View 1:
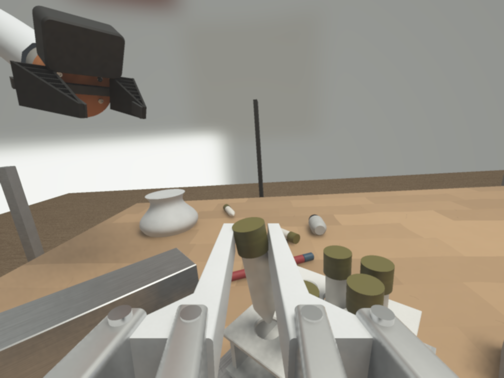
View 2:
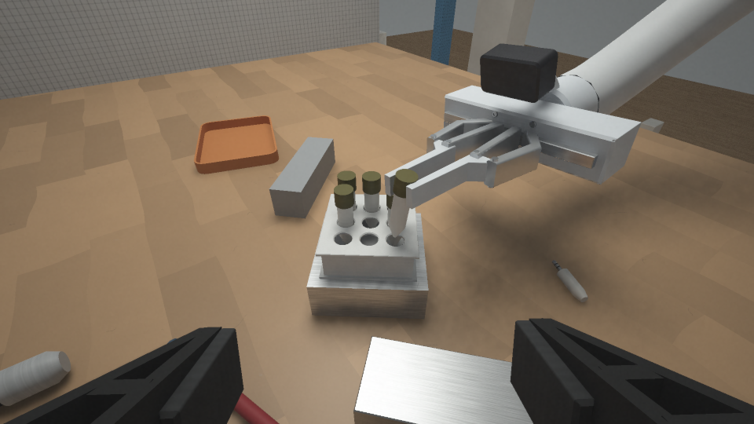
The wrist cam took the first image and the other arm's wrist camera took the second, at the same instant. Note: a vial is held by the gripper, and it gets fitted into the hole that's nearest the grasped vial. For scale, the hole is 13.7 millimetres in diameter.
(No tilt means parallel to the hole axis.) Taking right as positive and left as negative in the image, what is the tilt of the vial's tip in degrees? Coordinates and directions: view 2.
-6.3°
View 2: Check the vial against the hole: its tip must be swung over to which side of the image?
Right
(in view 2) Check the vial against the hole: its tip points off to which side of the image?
Left
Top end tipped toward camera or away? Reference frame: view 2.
toward
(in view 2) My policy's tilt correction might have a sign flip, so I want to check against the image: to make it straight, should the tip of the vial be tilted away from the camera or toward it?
The tip should be tilted toward the camera.
